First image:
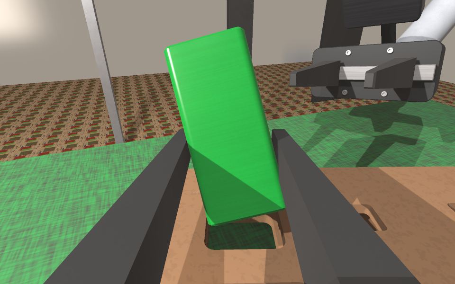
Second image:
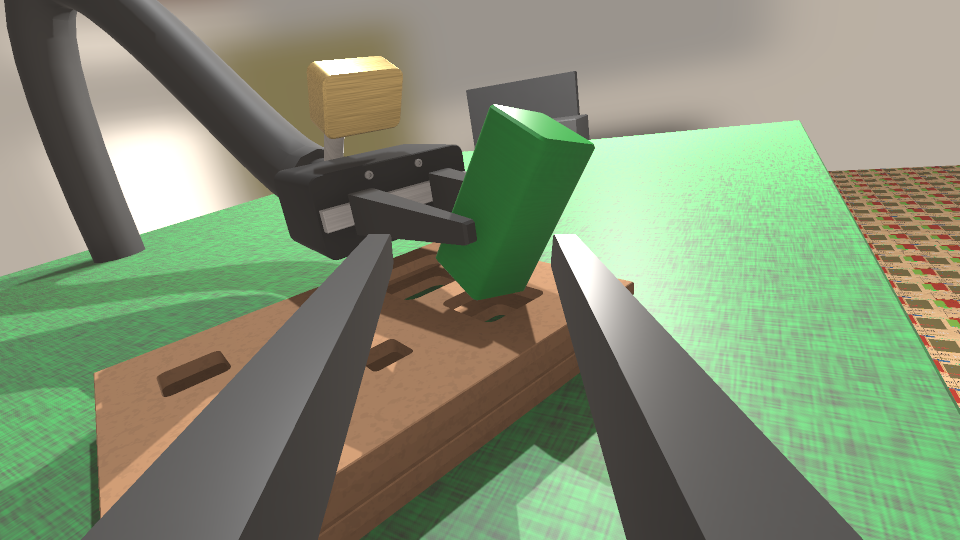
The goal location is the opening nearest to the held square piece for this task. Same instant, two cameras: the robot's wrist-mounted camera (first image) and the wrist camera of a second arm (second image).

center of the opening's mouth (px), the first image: (243, 218)
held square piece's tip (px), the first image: (248, 207)
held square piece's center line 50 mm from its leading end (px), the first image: (222, 106)
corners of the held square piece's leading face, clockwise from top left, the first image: (219, 205), (277, 191), (286, 209), (210, 227)
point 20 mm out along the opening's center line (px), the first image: (244, 187)
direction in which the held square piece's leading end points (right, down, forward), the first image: [0.25, 0.97, 0.03]
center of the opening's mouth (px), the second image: (492, 298)
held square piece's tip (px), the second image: (479, 275)
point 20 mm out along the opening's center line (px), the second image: (486, 260)
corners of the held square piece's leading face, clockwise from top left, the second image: (435, 258), (484, 253), (523, 291), (474, 301)
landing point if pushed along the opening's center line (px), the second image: (483, 297)
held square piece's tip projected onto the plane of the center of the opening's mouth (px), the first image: (247, 225)

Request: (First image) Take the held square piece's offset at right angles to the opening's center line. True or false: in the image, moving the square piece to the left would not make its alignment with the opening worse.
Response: True

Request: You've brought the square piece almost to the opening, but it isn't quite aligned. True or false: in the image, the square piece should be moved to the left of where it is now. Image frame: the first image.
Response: True

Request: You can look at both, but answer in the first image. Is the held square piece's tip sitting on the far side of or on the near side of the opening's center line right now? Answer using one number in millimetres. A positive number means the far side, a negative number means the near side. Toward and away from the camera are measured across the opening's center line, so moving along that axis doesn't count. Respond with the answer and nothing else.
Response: -4.7

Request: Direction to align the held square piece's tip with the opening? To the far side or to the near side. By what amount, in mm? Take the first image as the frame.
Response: far side, 4.7 mm

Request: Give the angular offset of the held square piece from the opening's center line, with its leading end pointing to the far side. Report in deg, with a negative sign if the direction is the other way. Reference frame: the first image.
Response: -26

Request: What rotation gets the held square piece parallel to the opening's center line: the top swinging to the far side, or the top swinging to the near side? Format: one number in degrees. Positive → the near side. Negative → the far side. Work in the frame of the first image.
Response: 26

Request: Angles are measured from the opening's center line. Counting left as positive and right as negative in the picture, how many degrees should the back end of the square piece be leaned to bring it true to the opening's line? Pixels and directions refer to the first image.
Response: -16°

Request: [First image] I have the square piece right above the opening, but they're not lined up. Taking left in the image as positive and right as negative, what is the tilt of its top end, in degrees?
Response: 16°
